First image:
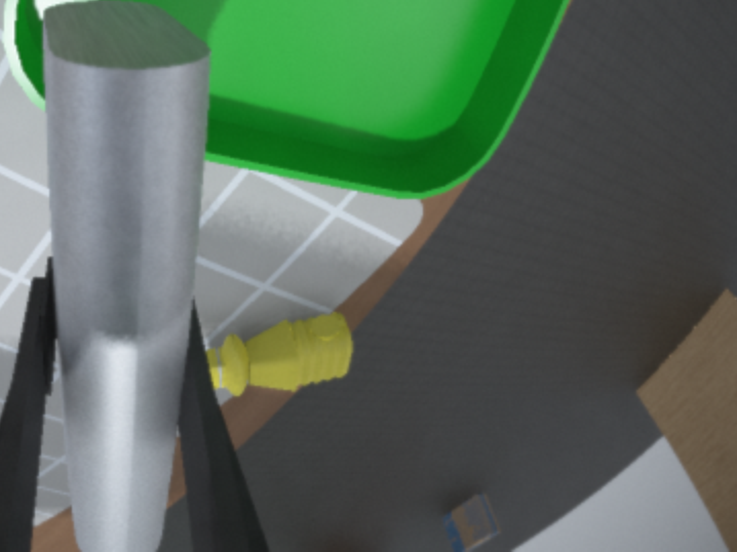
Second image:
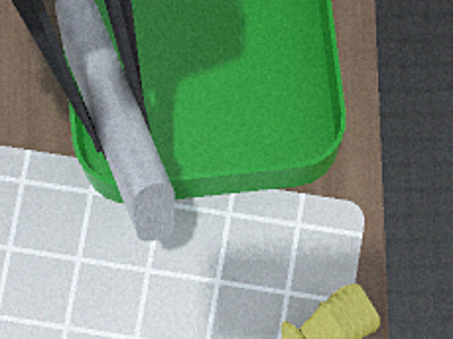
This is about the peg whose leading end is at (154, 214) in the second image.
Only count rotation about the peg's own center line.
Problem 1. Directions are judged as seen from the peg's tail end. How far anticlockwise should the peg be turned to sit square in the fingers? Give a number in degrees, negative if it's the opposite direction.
-8
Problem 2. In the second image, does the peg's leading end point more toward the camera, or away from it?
toward
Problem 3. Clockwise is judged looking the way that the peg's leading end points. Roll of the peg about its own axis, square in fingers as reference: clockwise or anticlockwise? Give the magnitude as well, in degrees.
8° anticlockwise
